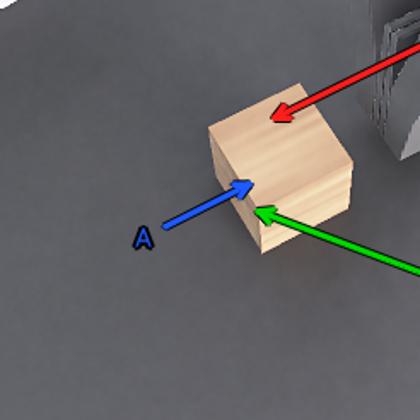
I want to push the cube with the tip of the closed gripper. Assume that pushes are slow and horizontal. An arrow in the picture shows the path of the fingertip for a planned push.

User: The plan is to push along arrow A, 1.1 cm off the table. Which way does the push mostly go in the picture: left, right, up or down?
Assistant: right

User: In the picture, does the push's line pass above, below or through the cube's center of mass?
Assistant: Through it

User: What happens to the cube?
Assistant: It slides along with almost no turn.
